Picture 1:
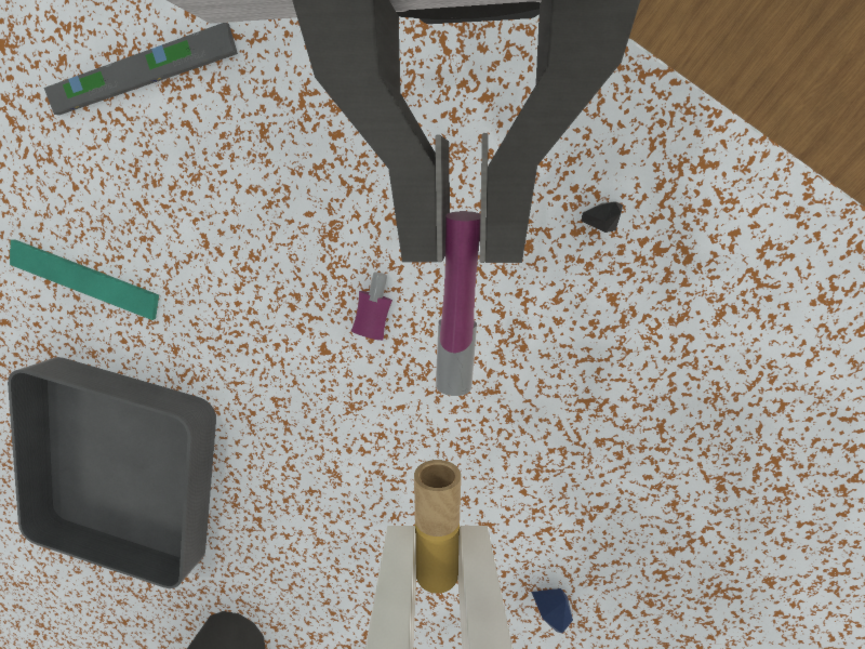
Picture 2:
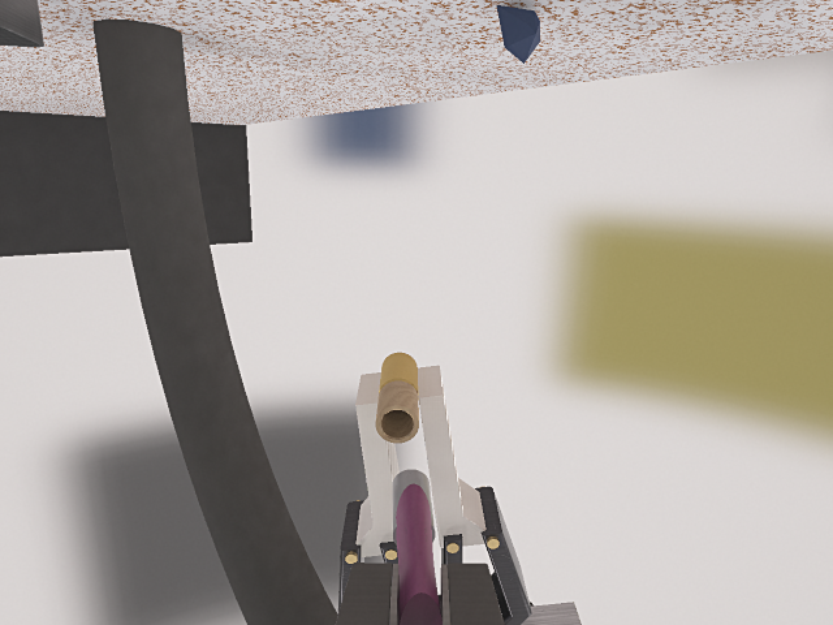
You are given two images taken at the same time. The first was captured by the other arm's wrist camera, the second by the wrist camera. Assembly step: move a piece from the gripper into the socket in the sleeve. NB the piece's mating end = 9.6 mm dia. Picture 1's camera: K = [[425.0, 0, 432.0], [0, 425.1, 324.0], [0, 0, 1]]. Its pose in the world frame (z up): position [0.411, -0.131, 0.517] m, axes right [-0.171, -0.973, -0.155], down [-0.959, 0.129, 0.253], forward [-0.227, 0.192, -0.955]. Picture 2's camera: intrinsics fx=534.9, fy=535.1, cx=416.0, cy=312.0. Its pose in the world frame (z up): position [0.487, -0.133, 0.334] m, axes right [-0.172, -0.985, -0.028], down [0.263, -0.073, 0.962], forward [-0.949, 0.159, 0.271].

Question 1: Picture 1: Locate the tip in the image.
(453, 387)
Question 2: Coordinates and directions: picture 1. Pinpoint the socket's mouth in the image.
(437, 474)
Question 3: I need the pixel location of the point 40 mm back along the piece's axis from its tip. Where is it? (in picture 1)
(463, 232)
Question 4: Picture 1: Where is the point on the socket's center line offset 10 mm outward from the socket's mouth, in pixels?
(437, 444)
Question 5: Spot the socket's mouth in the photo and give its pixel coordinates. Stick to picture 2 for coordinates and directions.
(397, 424)
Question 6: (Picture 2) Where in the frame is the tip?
(410, 483)
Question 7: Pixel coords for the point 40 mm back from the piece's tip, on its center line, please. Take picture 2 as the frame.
(419, 623)
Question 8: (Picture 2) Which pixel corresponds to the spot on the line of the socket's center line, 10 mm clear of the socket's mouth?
(396, 443)
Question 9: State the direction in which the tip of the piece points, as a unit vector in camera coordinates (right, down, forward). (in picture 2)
[-0.05, -0.35, 0.94]
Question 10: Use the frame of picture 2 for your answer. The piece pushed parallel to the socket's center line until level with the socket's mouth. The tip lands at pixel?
(410, 424)
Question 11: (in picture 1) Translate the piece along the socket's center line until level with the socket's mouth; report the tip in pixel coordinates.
(451, 475)
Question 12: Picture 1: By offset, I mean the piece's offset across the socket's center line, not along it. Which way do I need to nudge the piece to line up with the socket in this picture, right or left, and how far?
Left, 4.1 mm
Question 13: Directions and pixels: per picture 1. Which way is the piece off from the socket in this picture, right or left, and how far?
Right, 4.1 mm
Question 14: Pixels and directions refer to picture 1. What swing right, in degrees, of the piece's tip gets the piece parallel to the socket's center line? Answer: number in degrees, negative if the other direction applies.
2
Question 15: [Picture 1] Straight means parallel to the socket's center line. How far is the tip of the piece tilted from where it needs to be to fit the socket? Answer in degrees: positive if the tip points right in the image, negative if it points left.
-2°
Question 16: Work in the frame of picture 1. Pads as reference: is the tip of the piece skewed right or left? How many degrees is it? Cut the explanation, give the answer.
left, 3°
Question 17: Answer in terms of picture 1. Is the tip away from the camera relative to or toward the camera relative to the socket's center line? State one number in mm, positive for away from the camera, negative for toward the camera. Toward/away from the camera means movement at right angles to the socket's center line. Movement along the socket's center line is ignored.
-0.1
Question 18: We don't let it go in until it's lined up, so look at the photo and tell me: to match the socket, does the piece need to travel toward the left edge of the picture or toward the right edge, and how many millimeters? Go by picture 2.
Toward the left edge, 4.1 mm
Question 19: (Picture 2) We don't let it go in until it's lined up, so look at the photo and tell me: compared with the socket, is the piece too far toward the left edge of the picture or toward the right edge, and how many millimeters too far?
Toward the right edge, 4.1 mm
